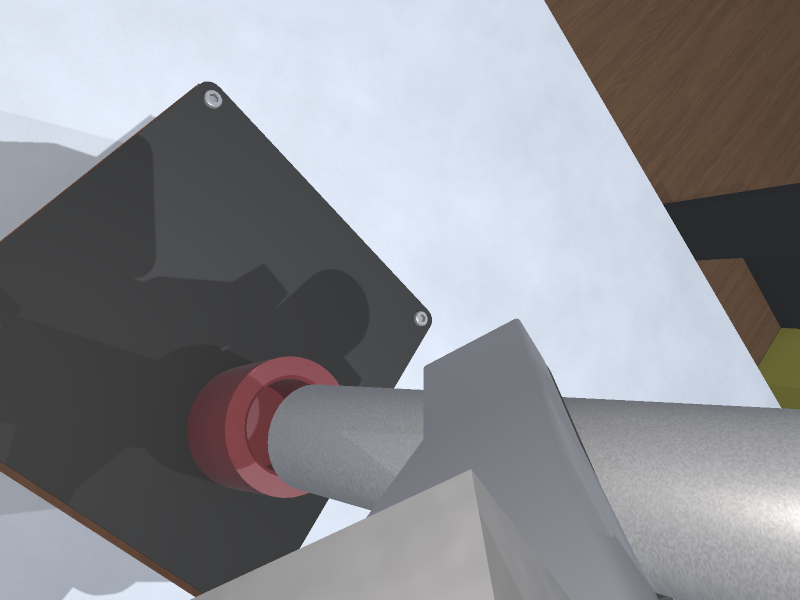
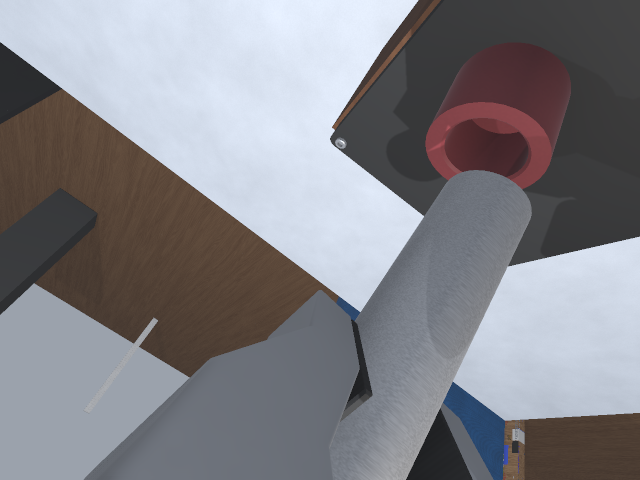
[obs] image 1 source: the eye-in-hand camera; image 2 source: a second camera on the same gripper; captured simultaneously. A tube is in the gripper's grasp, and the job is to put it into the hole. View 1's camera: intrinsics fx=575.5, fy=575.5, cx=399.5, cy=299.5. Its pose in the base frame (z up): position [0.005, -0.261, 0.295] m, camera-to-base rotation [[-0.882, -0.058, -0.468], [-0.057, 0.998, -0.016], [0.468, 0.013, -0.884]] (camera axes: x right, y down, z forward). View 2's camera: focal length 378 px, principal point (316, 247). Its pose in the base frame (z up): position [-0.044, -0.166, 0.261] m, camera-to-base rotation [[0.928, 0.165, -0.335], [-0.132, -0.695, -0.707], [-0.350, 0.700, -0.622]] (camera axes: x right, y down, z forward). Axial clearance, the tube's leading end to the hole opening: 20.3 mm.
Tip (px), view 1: (313, 436)
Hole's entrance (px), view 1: (292, 425)
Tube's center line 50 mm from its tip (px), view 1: (506, 468)
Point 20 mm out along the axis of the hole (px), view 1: (334, 424)
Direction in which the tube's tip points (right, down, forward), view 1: [-0.69, 0.08, 0.72]
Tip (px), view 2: (484, 205)
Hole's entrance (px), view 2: (483, 153)
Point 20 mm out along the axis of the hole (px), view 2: (461, 204)
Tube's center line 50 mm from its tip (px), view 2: (389, 370)
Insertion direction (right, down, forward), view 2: [0.46, -0.79, 0.40]
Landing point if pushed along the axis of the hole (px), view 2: (505, 150)
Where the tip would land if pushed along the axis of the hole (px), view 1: (271, 436)

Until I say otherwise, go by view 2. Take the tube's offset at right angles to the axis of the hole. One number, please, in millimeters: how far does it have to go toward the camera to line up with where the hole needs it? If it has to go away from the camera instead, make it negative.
-2.8 mm

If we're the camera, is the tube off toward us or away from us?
toward us

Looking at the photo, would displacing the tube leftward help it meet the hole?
Yes

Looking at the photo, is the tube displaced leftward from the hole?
No

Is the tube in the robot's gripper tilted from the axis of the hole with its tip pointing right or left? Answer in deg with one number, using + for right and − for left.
6.3

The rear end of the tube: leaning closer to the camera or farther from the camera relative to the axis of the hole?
Closer

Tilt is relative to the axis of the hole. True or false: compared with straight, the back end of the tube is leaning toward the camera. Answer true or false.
true
